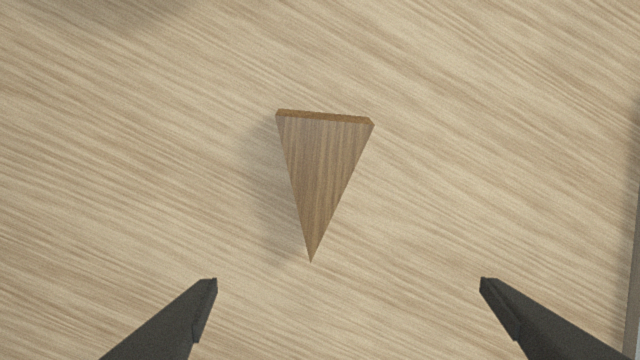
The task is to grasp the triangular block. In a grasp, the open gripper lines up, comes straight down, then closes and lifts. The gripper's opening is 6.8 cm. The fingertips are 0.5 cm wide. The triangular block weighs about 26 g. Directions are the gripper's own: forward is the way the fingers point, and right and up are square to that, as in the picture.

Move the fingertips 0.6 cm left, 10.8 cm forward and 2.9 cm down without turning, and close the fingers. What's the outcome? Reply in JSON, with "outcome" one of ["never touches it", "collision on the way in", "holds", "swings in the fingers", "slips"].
{"outcome": "holds"}
